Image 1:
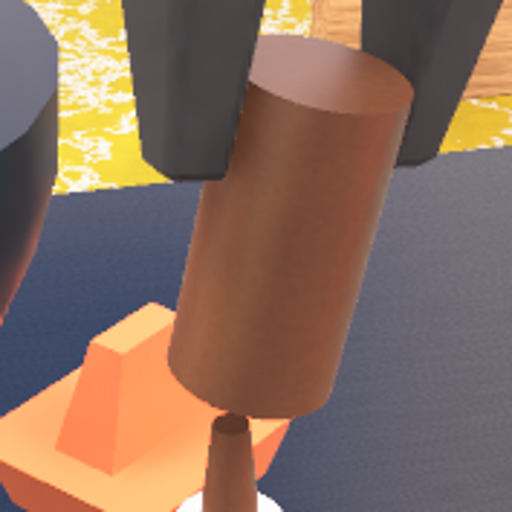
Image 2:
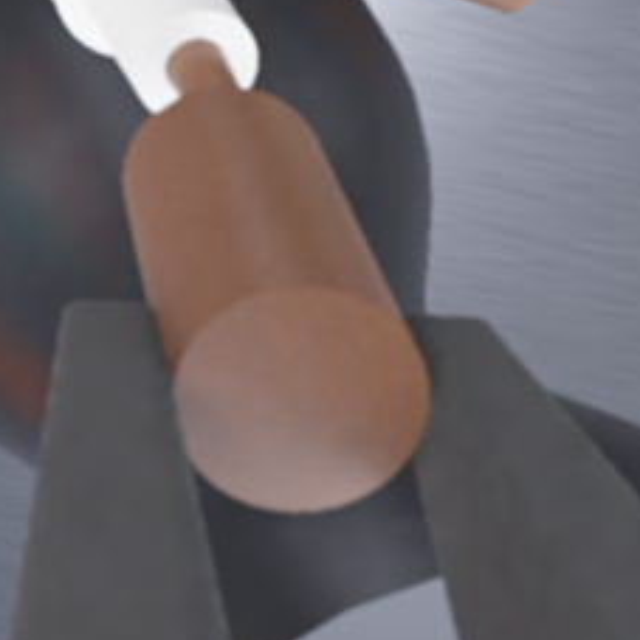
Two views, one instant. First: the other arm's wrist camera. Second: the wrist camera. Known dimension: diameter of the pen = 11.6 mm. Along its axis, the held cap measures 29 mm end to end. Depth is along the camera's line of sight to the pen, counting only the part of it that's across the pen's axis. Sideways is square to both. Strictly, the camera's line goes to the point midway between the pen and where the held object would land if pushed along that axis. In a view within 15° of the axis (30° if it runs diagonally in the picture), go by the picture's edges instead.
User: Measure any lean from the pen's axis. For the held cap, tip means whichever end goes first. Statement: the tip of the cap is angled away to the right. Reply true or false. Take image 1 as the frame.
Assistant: false
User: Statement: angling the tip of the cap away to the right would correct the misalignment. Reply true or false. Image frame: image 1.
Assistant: true
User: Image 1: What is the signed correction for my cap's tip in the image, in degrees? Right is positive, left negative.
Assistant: 11°
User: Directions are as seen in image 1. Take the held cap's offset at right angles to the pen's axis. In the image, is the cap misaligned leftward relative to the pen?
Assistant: No
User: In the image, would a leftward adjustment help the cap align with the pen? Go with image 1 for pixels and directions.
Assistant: Yes
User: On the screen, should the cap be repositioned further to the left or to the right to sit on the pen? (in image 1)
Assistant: It should be repositioned further to the left.
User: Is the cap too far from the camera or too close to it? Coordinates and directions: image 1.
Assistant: Too far from the camera, by 2 mm.
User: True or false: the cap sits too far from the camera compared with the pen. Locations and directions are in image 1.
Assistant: True
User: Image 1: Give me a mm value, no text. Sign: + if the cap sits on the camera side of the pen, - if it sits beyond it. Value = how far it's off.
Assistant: -2
